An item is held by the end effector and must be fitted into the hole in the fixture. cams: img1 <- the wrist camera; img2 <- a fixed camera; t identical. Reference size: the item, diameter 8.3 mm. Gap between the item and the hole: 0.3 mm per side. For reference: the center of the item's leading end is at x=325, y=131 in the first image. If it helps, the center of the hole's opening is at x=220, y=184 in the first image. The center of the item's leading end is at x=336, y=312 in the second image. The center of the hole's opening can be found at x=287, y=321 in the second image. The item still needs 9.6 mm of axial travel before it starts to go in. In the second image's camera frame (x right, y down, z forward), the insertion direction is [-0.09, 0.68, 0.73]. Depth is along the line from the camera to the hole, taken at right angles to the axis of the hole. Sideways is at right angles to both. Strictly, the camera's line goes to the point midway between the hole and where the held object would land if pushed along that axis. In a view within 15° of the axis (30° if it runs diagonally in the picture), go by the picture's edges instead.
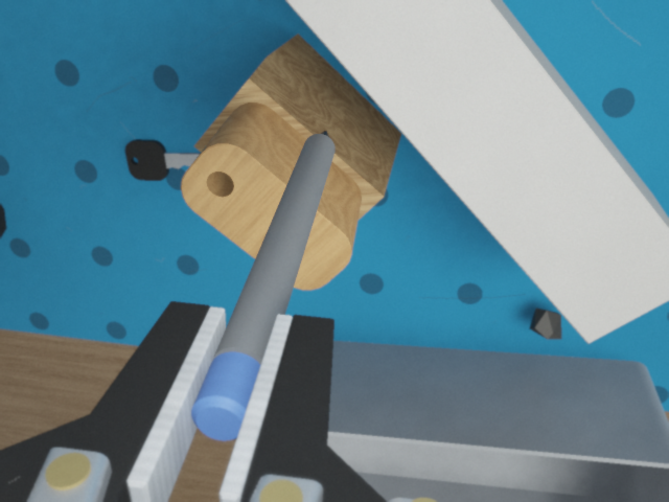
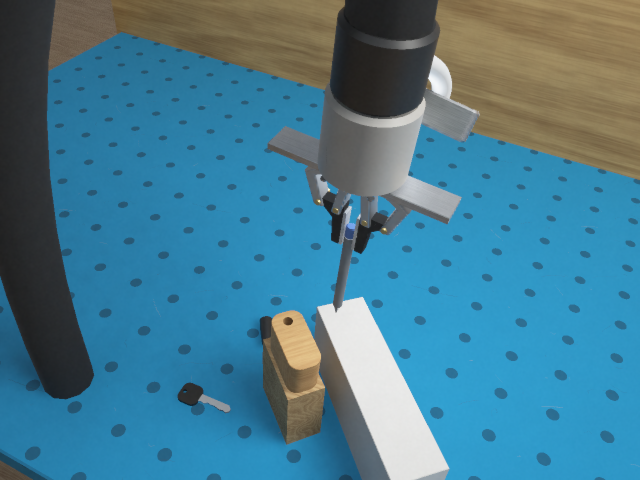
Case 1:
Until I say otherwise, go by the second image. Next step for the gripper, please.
Shift the item 40.6 mm to the left and 9.1 mm nearer to the camera. Then guide it straight in.
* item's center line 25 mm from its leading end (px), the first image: x=312, y=168
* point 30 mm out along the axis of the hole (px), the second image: x=289, y=300
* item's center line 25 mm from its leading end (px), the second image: x=339, y=294
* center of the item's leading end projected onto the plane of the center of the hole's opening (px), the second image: x=334, y=318
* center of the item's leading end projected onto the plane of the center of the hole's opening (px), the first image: x=329, y=120
